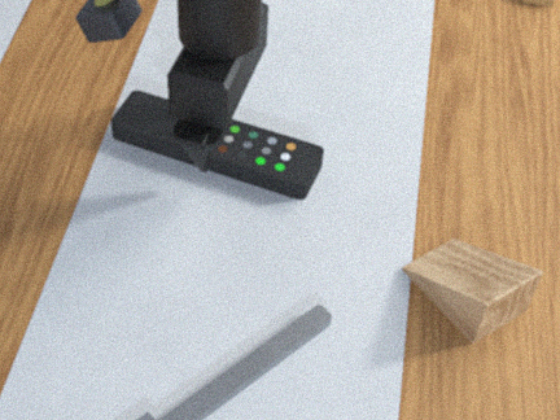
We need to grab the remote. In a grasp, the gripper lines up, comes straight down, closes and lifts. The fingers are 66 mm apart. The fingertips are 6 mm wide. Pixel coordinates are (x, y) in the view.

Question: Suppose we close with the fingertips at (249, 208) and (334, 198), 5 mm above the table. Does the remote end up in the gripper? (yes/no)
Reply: no
